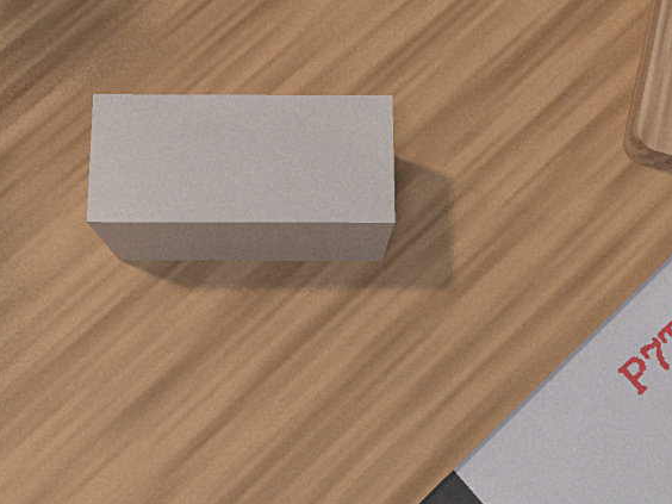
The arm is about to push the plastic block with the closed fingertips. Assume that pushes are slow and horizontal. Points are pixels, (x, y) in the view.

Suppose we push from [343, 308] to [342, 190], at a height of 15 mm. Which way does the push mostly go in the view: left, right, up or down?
up

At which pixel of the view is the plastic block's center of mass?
[247, 183]

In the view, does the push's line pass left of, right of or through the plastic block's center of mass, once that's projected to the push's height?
Right of it

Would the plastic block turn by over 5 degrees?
Yes.
